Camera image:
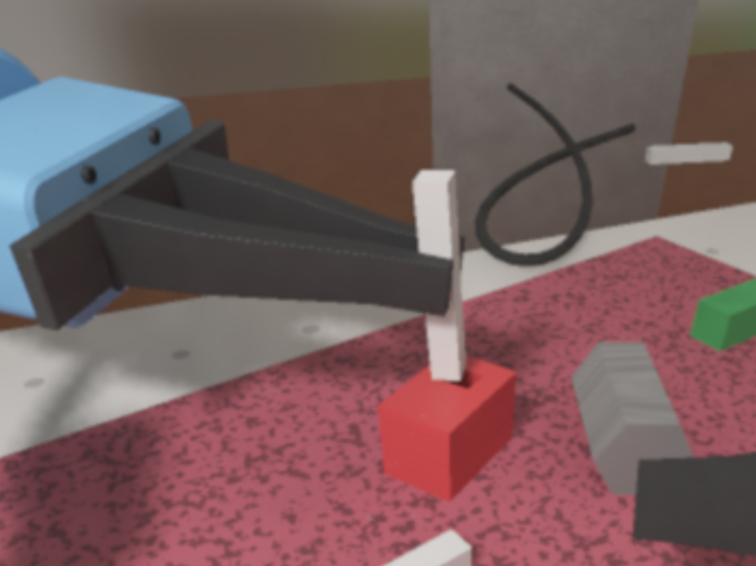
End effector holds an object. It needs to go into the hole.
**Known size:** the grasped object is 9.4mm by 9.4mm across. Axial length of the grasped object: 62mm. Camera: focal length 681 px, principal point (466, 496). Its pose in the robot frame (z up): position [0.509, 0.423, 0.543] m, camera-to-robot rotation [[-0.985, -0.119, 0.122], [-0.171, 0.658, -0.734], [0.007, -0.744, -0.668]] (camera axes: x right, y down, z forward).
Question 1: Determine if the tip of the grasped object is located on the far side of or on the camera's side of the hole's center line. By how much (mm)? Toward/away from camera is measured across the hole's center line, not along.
1.7 mm to the far side
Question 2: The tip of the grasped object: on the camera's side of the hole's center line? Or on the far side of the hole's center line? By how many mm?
1.7 mm to the far side
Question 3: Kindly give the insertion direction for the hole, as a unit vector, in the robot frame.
[0.00, 0.00, -1.00]
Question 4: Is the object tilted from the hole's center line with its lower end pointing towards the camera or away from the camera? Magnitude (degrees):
1° away
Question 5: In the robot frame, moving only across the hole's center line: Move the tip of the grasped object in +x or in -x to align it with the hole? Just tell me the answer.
-x
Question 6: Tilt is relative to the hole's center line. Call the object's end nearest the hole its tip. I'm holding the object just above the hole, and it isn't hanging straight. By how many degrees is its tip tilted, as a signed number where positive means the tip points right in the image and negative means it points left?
3°
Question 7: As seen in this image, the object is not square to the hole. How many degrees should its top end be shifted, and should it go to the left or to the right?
3 degrees, to the right
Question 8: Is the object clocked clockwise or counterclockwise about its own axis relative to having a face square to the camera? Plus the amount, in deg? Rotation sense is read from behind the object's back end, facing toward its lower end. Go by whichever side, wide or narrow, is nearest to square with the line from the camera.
Hard to tell from this view: probably between 30° clockwise and 3° counterclockwise. A closer look or another angle would help.
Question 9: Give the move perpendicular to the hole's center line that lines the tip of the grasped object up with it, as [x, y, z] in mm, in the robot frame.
[-4.9, 0.8, 0.0]
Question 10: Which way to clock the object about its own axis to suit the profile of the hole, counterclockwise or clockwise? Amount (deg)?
Can't tell exactly from this view: probably between 31° clockwise and 3° counterclockwise. A closer look or another angle would help.
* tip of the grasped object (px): (449, 371)
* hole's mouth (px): (463, 378)
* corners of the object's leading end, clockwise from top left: (438, 363), (465, 365), (459, 380), (432, 378)
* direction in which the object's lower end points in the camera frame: [0.05, 0.73, 0.68]
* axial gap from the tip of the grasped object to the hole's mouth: 1.5 mm
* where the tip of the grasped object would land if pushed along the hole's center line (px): (449, 375)
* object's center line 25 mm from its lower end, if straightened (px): (448, 301)
